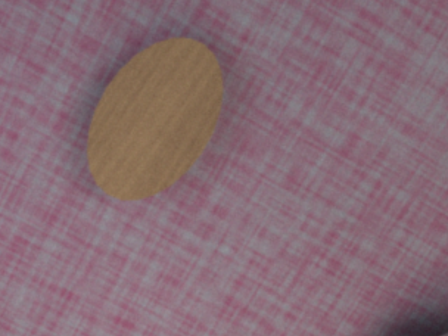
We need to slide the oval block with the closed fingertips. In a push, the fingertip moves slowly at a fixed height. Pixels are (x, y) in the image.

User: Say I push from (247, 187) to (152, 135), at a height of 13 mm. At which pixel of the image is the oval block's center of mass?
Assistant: (154, 120)

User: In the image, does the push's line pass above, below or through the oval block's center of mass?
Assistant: Below it

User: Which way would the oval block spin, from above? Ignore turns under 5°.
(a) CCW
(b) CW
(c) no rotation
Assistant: b
